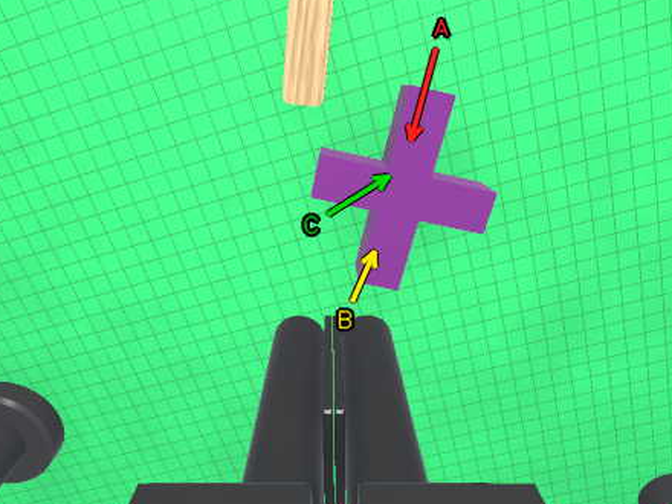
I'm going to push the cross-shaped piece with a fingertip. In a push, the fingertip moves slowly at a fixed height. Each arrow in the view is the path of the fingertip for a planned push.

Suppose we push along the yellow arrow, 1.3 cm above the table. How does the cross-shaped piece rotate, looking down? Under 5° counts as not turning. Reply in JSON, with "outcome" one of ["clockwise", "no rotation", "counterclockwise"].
{"outcome": "no rotation"}
